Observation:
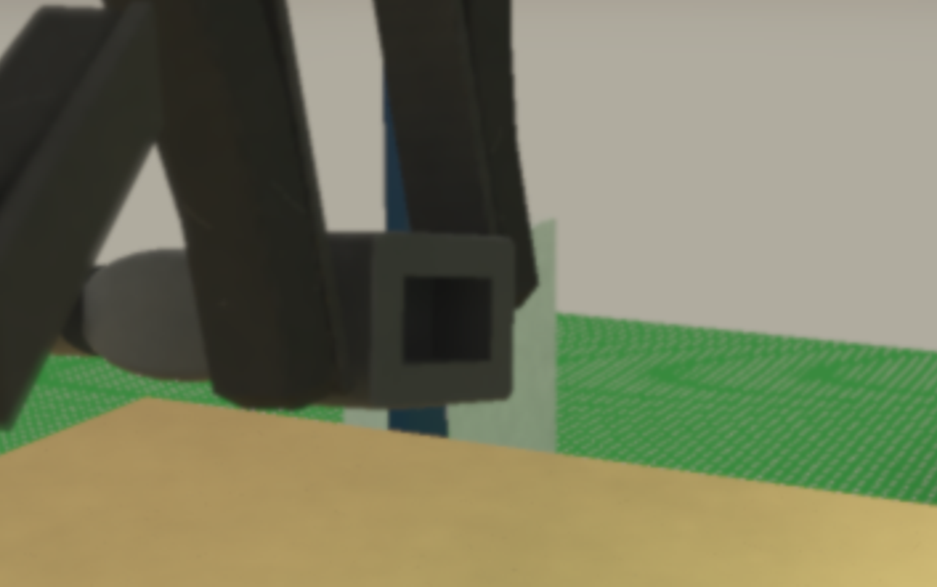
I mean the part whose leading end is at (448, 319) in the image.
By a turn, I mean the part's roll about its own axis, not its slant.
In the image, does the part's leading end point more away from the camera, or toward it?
Toward
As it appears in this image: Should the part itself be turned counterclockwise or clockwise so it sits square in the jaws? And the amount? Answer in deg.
15° counterclockwise
